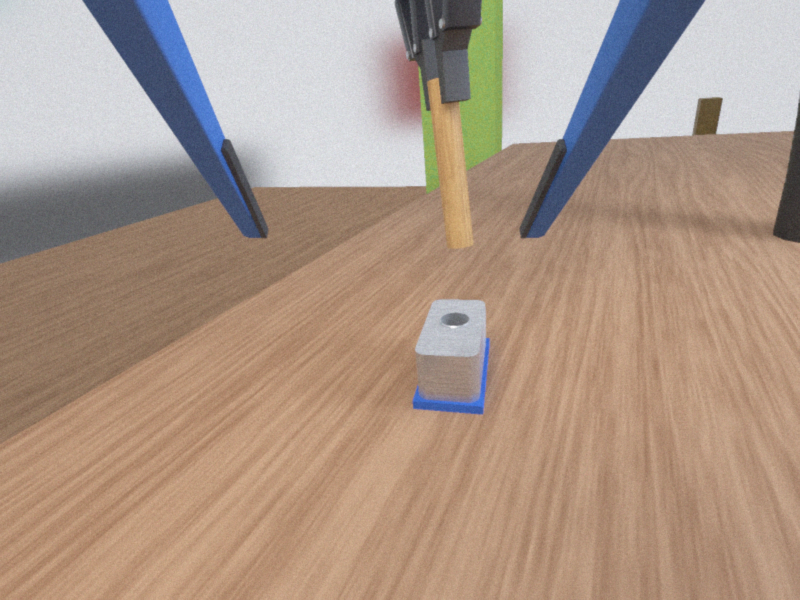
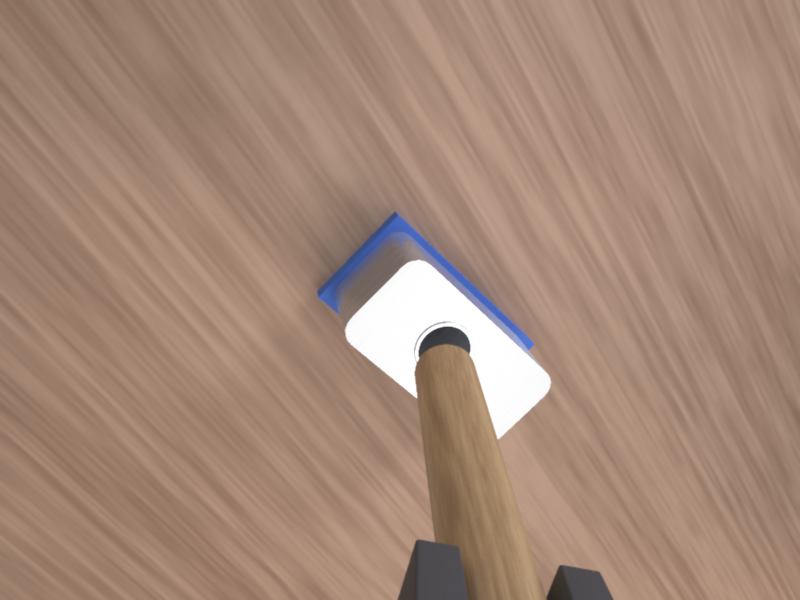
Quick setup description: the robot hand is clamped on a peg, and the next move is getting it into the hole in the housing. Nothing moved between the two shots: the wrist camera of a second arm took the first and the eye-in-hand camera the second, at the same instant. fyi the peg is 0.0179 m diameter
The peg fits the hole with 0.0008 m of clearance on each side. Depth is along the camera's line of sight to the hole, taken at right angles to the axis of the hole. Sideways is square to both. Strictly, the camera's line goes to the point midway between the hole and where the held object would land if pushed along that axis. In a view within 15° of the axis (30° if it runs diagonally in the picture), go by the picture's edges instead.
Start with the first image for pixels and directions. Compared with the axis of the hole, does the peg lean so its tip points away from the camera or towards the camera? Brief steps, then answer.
If it were straight, the peg would be seen about 72° from end-on
It's seen about 80° from end-on
Its tail end leans 80 - 72 = 8° away from the camera, so its tip points towards the camera
Answer: towards
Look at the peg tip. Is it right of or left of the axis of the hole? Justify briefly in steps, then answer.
Tip at (460, 245), hole at (454, 319)
Gap along the axis ≈ 45.5 mm
Pushed straight in, it lands at (462, 306)
Its miss has a component of 7.9 px right
Scale that way ≈ 1.45 px/mm
Offset = 7.9 / 1.45 = 5.4 mm
Answer: right
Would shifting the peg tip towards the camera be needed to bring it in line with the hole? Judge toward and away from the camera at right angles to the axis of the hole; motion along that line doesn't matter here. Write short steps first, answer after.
The first image: tip at (460, 245), hole at (454, 319)
The second image: tip at (445, 372), hole at (444, 350)
Let g be the gap along the axis, d the offset away from the first image's camera, and s the offset to the right in the first image
s ≈ 5.5 mm
In the first image it looks 49.2 mm out along the axis: 0.89 g + 0.46 d = 49.2
In the second image it looks 5.6 mm out along the axis: 0.5 g - 0.79 d - 0.36 s = 5.6
Solving: g = 45.4 mm, d = 19.1 mm
Answer: yes
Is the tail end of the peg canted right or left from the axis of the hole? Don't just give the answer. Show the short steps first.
Tip at (460, 245)
50 mm back along its center line: (451, 169)
If it were straight, that would be at (457, 169)
The difference has a component of 5.9 px left
At about 1.59 px/mm, that's 5.9 / 1.59 = 3.7 mm
Its tail end leans asin(3.7 / 50) = 4° that way, so its tip points right
Answer: left
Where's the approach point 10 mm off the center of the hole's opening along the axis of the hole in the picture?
(454, 305)
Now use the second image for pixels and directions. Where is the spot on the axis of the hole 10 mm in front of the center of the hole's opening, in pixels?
(451, 363)
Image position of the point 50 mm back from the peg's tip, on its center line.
(466, 473)
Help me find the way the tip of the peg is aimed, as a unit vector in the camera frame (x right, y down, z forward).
[-0.04, -0.36, 0.93]
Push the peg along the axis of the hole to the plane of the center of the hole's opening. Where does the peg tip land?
(412, 311)
